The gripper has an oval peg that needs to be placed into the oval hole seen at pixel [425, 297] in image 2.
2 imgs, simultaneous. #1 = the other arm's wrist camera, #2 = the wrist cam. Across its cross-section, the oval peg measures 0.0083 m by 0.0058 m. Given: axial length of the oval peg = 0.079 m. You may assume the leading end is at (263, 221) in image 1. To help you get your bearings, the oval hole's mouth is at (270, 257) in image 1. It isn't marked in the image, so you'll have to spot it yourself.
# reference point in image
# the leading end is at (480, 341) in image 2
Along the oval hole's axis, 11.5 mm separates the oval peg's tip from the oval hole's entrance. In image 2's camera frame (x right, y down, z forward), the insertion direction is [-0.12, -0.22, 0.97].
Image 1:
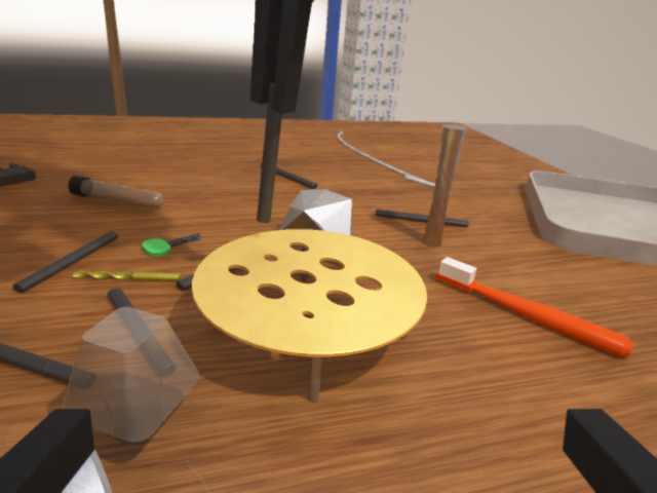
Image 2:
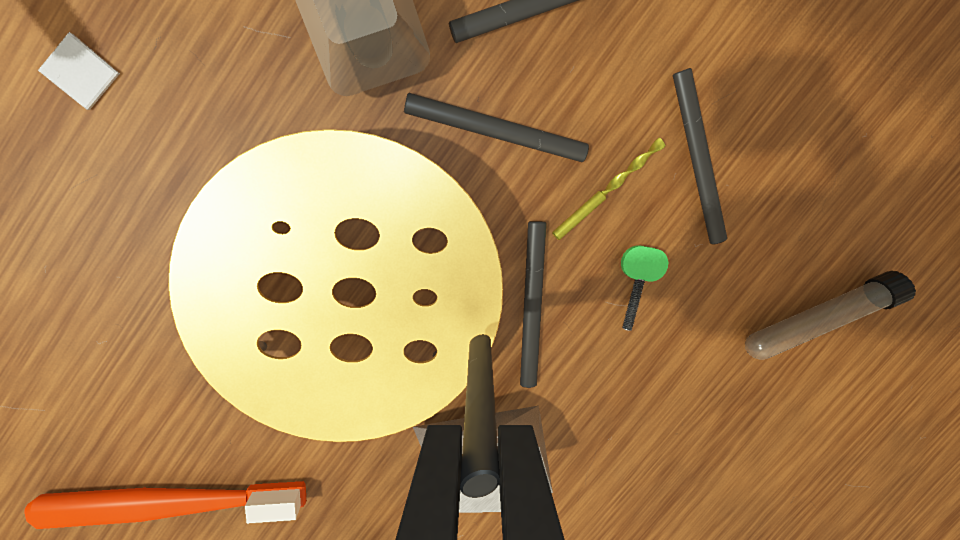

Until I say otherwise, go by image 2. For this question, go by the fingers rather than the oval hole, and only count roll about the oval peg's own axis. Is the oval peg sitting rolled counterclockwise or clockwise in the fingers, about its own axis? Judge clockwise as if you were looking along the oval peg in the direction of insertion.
Counterclockwise
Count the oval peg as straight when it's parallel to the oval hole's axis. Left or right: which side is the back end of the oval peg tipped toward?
Left
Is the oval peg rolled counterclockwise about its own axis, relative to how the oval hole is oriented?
Yes
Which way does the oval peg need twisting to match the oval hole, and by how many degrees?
Clockwise, 31°
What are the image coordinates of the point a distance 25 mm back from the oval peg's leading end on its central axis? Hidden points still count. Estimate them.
(480, 370)
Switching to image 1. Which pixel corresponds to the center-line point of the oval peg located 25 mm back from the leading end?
(267, 182)
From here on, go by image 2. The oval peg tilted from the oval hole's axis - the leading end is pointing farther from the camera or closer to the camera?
Farther
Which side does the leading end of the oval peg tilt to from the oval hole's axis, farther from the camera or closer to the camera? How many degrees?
2° farther
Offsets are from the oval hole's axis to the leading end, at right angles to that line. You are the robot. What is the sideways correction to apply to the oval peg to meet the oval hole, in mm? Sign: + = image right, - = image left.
-16.9 mm
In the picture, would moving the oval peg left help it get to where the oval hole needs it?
Yes
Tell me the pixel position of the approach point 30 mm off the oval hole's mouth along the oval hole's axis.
(425, 324)
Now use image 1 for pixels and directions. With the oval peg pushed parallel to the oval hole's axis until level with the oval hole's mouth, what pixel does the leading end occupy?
(263, 238)
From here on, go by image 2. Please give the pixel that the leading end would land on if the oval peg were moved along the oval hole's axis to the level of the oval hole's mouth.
(476, 330)
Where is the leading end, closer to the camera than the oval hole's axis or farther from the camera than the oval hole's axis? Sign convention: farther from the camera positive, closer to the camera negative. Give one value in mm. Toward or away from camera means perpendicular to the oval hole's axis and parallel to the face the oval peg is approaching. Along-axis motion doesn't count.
17.3
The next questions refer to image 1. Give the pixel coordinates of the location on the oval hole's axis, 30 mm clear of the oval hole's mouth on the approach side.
(271, 207)
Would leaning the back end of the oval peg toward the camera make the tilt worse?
Yes
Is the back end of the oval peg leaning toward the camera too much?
Yes
